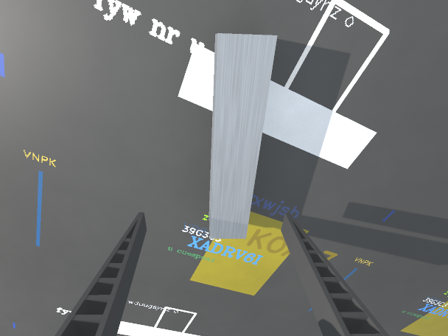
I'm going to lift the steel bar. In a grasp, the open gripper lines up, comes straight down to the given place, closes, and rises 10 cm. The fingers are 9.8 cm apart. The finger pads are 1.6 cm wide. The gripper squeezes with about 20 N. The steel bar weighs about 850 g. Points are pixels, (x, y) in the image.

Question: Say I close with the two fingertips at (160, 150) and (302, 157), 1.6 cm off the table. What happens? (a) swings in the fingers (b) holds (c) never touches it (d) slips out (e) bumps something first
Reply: b
